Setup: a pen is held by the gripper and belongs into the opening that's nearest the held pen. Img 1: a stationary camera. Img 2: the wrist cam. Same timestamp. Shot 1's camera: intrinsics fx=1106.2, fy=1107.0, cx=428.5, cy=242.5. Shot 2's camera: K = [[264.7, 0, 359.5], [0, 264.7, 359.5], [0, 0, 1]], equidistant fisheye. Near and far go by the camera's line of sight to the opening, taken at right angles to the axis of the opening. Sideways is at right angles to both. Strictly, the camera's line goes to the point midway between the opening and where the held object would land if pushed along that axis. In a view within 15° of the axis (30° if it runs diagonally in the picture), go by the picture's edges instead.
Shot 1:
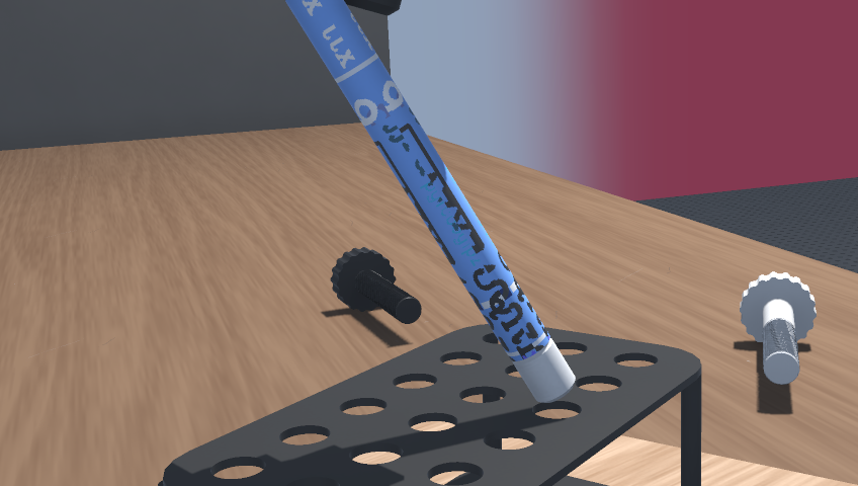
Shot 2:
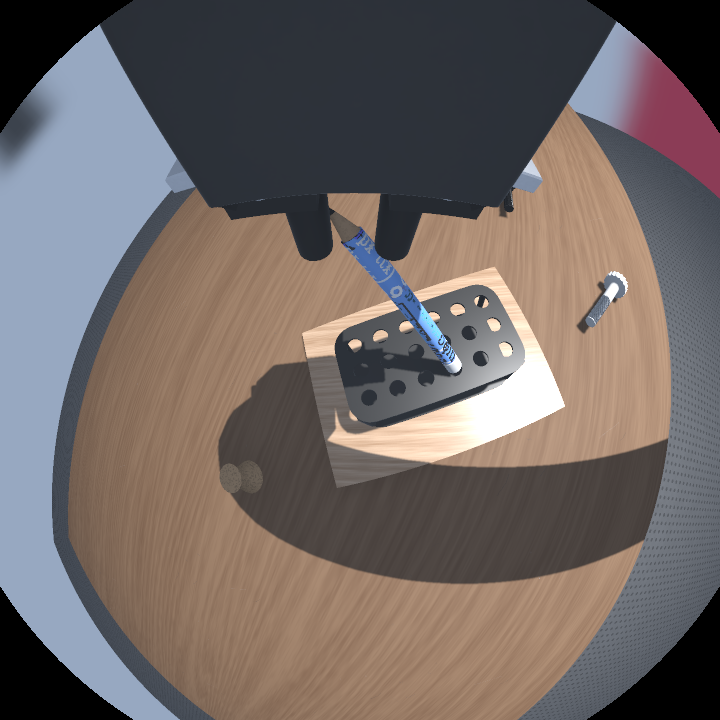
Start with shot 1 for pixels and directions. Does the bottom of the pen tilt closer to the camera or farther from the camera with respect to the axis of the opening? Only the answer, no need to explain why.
farther

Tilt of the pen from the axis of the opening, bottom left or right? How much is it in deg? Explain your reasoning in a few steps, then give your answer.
Bottom at (557, 391)
50 mm back along its center line: (438, 199)
If it were straight, that would be at (552, 163)
The difference has a component of 114.2 px left
At about 4.82 px/mm, that's 114.2 / 4.82 = 23.7 mm
Its top leans asin(23.7 / 50) = 28° that way, so its bottom points right
=> 28 deg right
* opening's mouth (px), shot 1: (556, 409)
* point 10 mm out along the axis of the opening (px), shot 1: (555, 365)
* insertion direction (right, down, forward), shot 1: [0.05, 0.98, 0.21]
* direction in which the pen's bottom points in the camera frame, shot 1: [0.52, 0.82, 0.22]
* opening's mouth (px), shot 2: (454, 368)
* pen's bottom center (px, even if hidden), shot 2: (454, 367)
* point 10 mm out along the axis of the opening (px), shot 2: (455, 363)
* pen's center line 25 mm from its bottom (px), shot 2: (439, 345)
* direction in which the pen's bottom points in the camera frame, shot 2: [0.60, 0.50, 0.62]
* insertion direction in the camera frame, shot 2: [0.24, 0.32, 0.92]
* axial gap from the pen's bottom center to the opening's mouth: 4.2 mm
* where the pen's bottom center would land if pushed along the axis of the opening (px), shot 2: (454, 368)
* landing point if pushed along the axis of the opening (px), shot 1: (558, 409)
